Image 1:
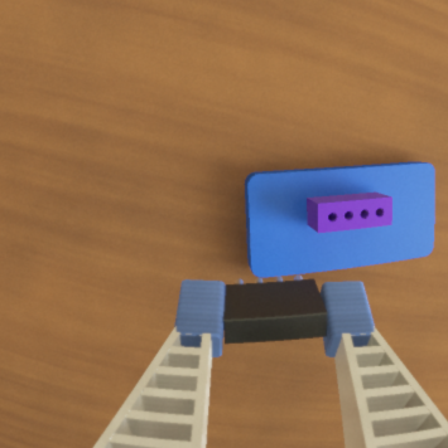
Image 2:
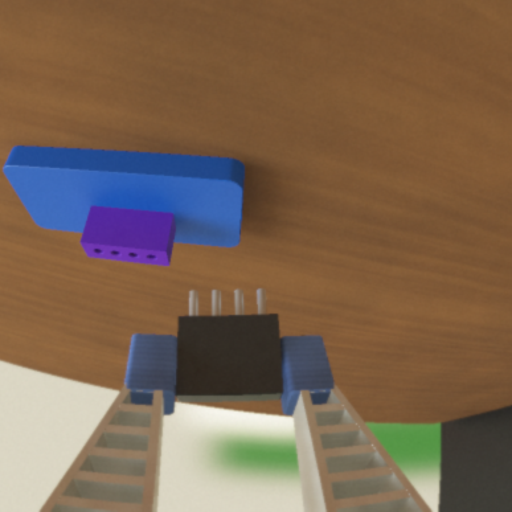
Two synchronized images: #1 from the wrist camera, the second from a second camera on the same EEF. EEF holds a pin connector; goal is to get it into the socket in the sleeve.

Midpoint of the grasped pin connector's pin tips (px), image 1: (268, 280)
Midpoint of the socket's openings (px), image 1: (356, 214)
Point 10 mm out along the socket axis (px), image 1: (369, 221)
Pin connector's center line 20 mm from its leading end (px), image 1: (274, 318)
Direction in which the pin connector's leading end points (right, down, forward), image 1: [0.02, -0.12, 0.99]
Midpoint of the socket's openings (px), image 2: (124, 254)
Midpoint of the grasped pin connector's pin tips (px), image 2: (227, 291)
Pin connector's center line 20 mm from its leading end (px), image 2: (229, 376)
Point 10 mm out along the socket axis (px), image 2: (117, 287)
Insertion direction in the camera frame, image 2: [0.15, -0.82, 0.56]
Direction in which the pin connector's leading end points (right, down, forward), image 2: [0.03, -0.77, 0.64]
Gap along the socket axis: 13 mm
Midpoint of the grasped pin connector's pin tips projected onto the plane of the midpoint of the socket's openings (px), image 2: (233, 242)
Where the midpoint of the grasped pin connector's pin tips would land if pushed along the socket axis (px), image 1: (260, 265)
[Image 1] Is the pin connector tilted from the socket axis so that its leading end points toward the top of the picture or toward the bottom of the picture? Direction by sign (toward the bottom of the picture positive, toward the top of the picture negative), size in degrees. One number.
-5
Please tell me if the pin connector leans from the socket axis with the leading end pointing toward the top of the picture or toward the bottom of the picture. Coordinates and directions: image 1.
Up
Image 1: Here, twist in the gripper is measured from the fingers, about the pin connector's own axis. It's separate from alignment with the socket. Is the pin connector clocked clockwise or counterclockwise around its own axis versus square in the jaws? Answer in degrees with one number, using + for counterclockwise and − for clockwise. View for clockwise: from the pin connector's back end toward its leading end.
5
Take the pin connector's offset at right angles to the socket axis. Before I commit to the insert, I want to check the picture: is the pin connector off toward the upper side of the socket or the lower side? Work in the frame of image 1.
It's off toward the lower side in the picture.
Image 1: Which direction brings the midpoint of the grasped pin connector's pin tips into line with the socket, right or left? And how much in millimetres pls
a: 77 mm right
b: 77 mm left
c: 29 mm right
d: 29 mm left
c
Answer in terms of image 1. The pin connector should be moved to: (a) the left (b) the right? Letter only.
b
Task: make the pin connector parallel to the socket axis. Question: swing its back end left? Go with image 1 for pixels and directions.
No
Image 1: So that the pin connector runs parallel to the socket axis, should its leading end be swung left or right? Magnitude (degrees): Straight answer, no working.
Left, 7°
